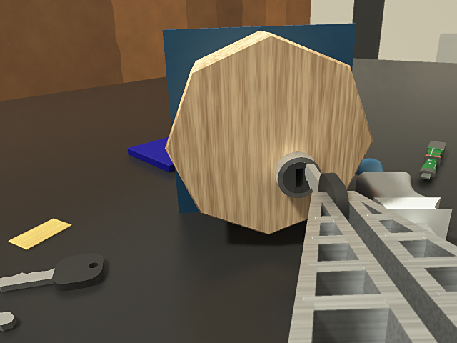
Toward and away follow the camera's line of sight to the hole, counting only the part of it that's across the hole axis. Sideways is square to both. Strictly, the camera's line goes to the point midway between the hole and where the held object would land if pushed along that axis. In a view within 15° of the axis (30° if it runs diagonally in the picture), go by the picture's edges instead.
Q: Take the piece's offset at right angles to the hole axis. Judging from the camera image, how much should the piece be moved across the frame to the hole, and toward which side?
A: 4 mm toward the left

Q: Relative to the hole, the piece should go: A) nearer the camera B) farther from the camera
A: B

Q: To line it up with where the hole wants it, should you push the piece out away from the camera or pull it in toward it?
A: Push out

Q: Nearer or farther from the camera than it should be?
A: nearer
